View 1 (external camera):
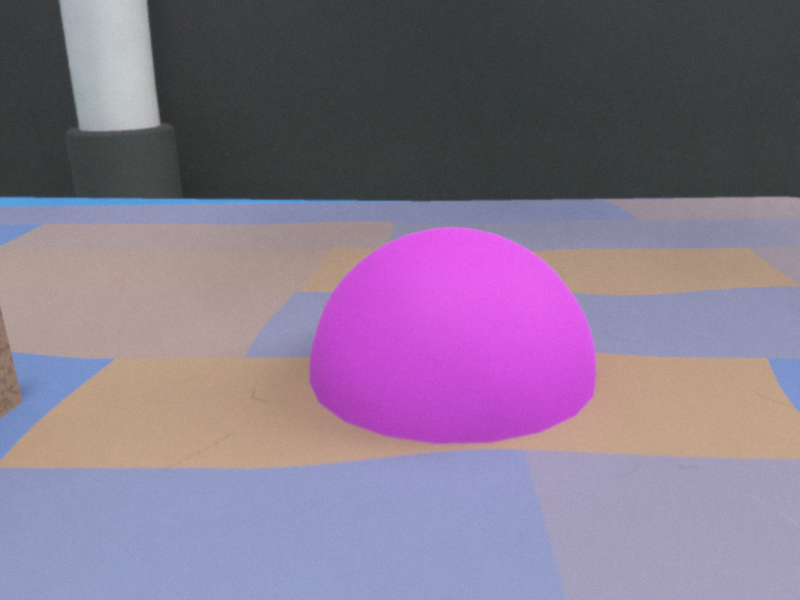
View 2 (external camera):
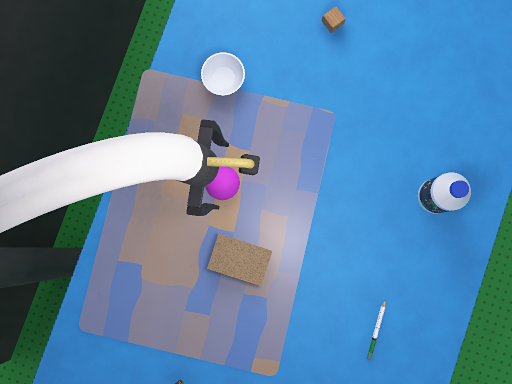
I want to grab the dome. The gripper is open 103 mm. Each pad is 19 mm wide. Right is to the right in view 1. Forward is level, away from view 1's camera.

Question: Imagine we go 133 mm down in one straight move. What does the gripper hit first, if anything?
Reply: Nothing
